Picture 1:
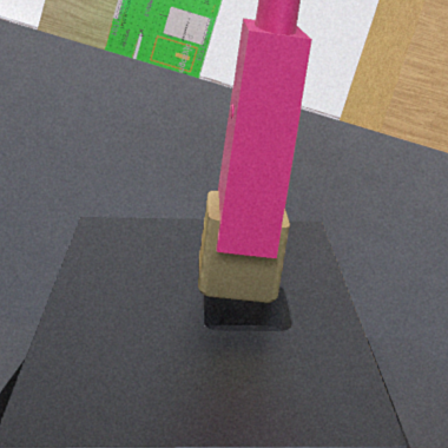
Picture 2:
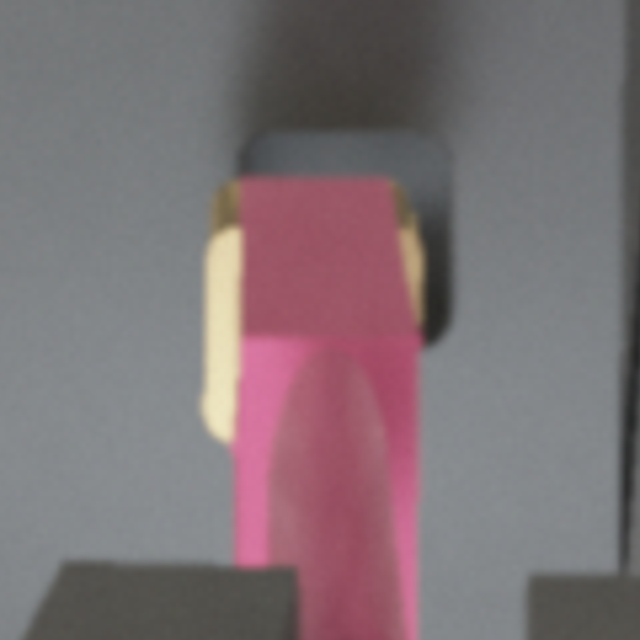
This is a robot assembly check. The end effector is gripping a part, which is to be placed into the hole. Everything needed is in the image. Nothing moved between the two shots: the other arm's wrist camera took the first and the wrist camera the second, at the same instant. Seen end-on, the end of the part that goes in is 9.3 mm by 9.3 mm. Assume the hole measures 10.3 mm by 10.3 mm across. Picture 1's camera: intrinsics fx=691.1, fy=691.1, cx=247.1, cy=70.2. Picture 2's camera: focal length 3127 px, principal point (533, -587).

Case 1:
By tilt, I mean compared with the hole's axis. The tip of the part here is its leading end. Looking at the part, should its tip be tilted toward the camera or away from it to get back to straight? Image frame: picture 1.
away
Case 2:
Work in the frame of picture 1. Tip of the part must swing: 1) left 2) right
2
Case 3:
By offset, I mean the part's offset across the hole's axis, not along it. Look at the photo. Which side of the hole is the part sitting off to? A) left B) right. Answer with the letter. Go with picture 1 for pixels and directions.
A
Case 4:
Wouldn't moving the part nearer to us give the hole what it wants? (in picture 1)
No
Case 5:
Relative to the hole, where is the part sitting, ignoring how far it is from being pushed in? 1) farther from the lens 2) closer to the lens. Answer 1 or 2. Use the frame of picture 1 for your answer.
2
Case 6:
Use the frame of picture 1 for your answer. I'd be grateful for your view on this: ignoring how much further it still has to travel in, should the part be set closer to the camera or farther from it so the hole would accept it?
farther
